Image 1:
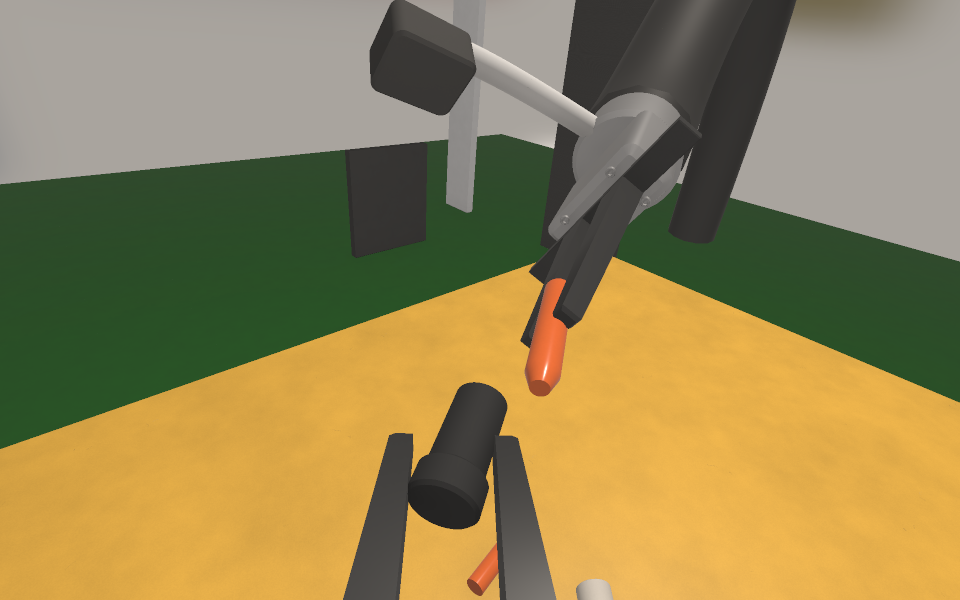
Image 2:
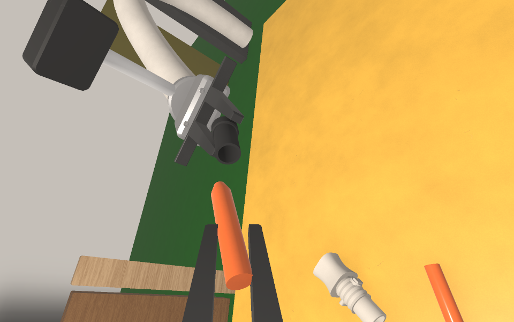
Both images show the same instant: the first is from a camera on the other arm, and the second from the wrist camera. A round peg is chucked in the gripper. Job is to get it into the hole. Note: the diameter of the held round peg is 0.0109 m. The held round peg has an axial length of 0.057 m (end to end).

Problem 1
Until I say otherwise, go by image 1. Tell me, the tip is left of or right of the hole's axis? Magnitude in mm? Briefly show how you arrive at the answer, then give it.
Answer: Tip at [539, 388], hole at [481, 402]
Gap along the axis ≈ 11.8 mm
Pushed straight in, it lands at [531, 419]
Its miss has a component of 53.1 px right
Scale that way ≈ 3.74 px/mm
Offset = 53.1 / 3.74 = 14.2 mm
Answer: right, 14.2 mm

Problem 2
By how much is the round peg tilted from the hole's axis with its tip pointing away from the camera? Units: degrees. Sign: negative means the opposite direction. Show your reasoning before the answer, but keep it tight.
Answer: Tip at [539, 388]
50 mm back along its center line: [557, 299]
If it were straight, that would be at [564, 293]
The difference has a component of 8.5 px away from the camera
At about 2.22 px/mm, that's 8.5 / 2.22 = 3.8 mm
Its back end leans asin(3.8 / 50) = 4° that way, so its tip points toward the camera
Answer: -4

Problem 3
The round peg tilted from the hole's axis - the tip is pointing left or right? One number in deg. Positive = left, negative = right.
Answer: -2

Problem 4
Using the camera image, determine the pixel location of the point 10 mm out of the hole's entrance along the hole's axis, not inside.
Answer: [491, 376]

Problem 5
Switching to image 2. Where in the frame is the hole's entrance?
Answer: [228, 154]

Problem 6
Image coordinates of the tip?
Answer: [219, 185]

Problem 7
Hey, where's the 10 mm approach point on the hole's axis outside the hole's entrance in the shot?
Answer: [229, 164]

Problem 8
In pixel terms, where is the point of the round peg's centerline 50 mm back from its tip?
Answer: [236, 265]

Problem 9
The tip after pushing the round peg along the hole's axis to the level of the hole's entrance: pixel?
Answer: [218, 172]
